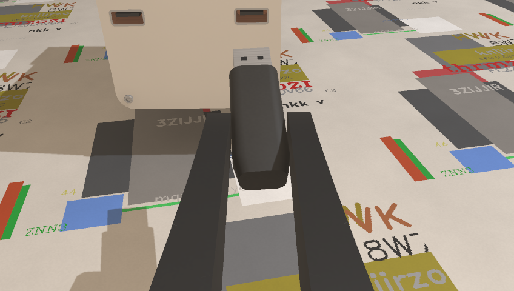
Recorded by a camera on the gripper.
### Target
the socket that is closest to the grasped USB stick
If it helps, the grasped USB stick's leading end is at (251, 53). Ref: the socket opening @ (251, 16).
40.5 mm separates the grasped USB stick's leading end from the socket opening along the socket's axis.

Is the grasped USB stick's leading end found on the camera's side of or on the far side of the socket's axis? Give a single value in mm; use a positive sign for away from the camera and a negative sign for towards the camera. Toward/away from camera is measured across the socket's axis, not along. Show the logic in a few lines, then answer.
Leading end at (251, 53), socket at (251, 16)
Gap along the axis ≈ 40.5 mm
Pushed straight in, it lands at (252, 16)
Its miss has a component of 0.2 px towards the camera
Scale that way ≈ 2.44 px/mm
Offset = 0.2 / 2.44 = 0.1 mm
So: -0.1

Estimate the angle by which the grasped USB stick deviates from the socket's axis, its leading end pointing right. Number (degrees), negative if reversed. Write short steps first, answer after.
Leading end at (251, 53)
50 mm back along its center line: (262, 172)
If it were straight, that would be at (248, 133)
The difference has a component of 15.2 px right
At about 4.1 px/mm, that's 15.2 / 4.1 = 3.7 mm
Its rear end leans asin(3.7 / 50) = 4° that way, so its leading end points left
So: -4

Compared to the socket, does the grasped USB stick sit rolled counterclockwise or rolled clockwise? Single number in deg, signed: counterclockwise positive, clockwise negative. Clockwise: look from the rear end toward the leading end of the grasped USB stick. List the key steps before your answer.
Across its leading end, its midline runs from (232, 53) to (269, 52)
Matched to the socket, that would run from (232, 53) to (269, 52)
So it's rolled about 0°
So: 0

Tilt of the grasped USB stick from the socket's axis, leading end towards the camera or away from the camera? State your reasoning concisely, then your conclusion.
Leading end at (251, 53)
50 mm back along its center line: (262, 172)
If it were straight, that would be at (248, 133)
The difference has a component of 43.3 px away from the camera
At about 3.38 px/mm, that's 43.3 / 3.38 = 12.8 mm
Its rear end leans asin(12.8 / 50) = 15° that way, so its leading end points towards the camera
So: Towards

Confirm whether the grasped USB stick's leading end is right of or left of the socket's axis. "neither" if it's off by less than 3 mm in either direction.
neither

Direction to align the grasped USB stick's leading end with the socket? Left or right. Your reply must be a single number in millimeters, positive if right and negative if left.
-0.2

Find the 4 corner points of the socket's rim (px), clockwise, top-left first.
(235, 10), (267, 9), (267, 22), (236, 22)

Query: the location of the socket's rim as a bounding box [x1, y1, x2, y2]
[235, 9, 267, 22]

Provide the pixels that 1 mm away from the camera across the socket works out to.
2.4

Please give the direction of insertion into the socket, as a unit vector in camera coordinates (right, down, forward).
[0.00, -0.55, 0.83]

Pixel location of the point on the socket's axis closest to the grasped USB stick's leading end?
(250, 53)
